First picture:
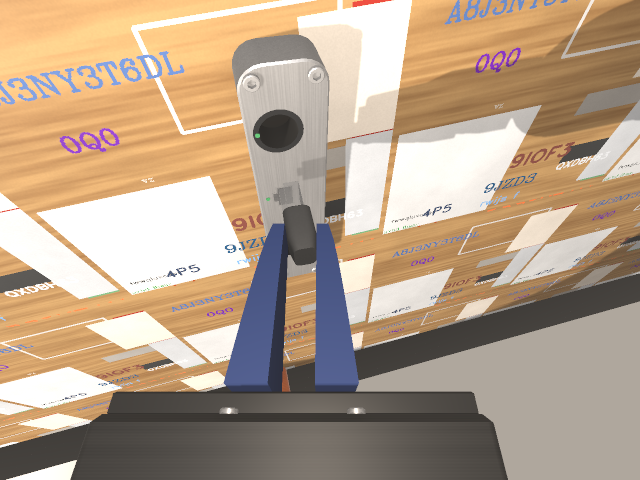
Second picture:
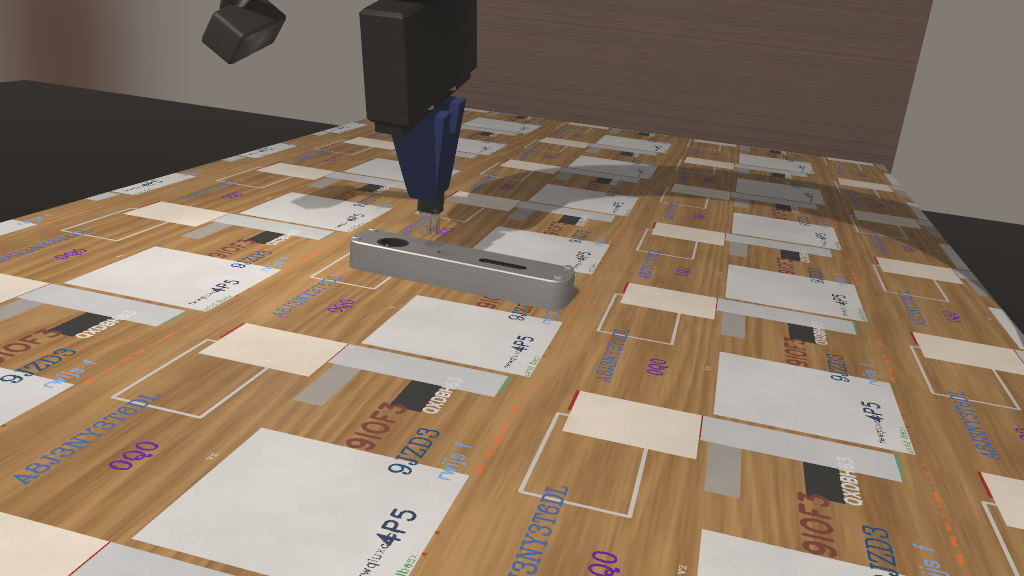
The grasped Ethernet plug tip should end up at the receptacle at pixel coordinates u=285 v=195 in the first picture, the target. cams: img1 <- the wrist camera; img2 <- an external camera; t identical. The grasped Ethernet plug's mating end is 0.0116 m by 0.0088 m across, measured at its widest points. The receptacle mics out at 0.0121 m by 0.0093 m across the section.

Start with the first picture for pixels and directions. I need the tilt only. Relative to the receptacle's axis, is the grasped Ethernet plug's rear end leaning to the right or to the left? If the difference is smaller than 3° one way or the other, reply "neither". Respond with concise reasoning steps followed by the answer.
Leading end at (291, 190)
30 mm back along its center line: (303, 245)
If it were straight, that would be at (306, 245)
The difference has a component of 3.3 px to the left
At about 2.54 px/mm, that's 3.3 / 2.54 = 1.3 mm
Its rear end leans asin(1.3 / 30) = 2° that way, so its leading end points to the right
=> neither
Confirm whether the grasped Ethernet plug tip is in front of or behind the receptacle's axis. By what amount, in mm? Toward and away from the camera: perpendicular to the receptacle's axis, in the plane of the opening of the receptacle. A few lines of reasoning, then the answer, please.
The first picture: leading end at (291, 190), receptacle at (285, 195)
The second picture: leading end at (429, 233), receptacle at (446, 253)
Let g be the gap along the axis, d the offset away from the first picture's camera, and s the offset to the right in the first picture
s ≈ 3.3 mm
In the first picture it looks -1.5 mm out along the axis: 0.74 g + 0.67 d - 0.01 s = -1.5
In the second picture it looks -12.2 mm across the axis (right is positive): 0.97 d + 0.26 s = -12.2
Solving: g = 10.2 mm, d = -13.5 mm
=> 13.5 mm in front
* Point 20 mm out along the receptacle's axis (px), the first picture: (293, 227)
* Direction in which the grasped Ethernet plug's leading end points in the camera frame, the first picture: [-0.20, -0.80, 0.56]
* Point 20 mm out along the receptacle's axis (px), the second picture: (449, 222)
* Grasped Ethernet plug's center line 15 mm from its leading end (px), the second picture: (430, 210)
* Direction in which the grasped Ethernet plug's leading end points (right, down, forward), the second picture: [-0.08, 0.93, 0.37]
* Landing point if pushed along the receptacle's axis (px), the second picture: (428, 248)
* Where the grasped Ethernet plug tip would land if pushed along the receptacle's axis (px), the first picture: (287, 174)
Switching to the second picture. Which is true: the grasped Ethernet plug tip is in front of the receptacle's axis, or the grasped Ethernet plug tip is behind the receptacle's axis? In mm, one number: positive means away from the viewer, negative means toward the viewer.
6.8
